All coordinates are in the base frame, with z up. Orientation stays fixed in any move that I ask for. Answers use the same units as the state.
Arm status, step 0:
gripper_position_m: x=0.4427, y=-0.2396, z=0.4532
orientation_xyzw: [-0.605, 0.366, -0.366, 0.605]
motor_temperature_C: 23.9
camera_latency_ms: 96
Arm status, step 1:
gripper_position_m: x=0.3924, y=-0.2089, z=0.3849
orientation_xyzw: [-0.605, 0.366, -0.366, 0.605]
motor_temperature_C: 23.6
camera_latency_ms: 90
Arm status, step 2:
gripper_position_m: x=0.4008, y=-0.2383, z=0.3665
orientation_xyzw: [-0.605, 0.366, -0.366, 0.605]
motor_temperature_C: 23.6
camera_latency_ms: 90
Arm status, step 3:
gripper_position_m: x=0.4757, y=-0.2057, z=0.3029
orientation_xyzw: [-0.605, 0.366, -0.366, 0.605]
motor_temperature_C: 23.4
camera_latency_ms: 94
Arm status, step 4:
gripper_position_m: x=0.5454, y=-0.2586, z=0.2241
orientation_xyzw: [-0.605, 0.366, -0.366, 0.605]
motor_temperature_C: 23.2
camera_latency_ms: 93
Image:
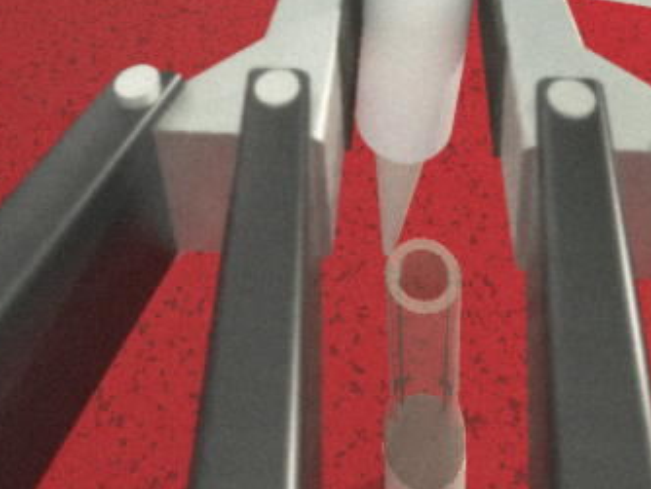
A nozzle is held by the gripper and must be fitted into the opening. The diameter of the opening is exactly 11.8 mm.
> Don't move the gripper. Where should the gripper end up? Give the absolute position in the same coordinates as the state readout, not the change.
x=0.5454, y=-0.2586, z=0.2241
